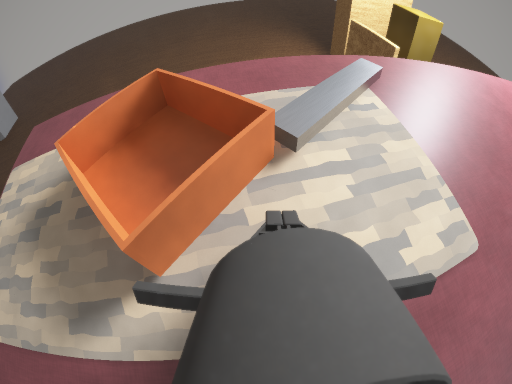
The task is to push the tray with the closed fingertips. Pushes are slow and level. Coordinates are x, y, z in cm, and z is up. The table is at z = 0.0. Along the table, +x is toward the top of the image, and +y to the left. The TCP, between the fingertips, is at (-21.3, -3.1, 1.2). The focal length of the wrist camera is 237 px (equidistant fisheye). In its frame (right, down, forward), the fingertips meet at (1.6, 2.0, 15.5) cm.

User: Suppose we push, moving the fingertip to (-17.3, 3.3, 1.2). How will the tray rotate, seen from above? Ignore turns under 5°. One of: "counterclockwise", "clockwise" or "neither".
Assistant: neither
